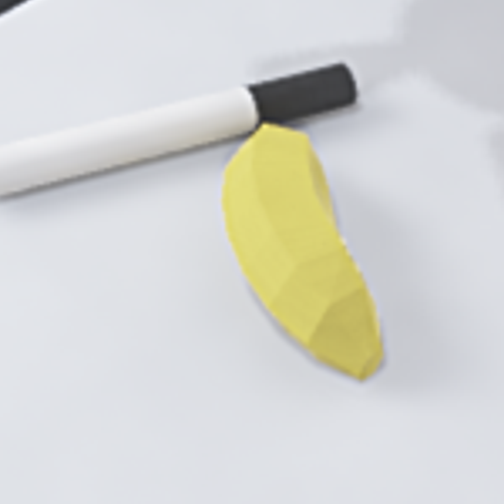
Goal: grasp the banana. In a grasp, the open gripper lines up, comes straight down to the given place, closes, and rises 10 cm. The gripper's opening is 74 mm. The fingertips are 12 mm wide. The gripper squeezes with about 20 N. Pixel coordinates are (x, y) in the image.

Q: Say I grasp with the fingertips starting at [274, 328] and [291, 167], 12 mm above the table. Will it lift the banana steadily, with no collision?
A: No
